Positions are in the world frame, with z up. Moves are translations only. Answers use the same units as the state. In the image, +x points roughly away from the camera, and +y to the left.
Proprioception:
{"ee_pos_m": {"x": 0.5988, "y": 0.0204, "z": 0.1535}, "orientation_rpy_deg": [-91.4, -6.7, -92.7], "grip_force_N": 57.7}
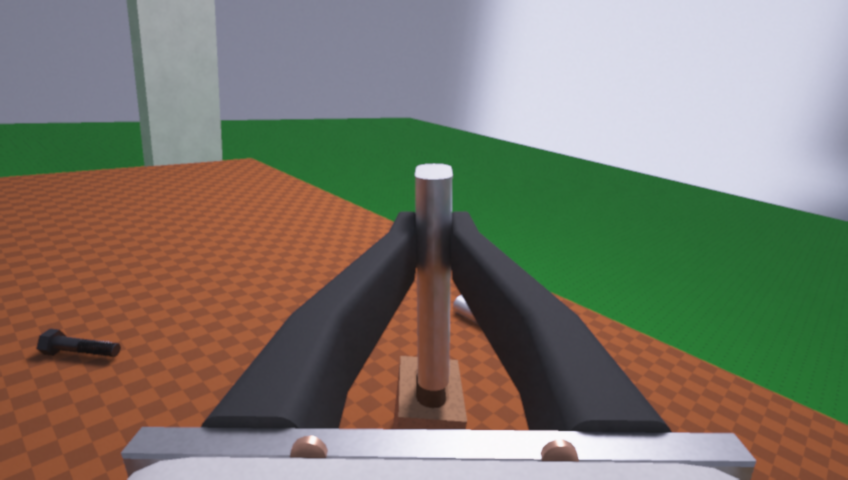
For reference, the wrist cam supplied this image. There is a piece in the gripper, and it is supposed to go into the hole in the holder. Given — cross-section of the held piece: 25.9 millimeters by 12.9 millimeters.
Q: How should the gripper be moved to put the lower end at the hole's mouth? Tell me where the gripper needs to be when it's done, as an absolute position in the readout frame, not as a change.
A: {"x": 0.6035, "y": 0.0199, "z": 0.1419}
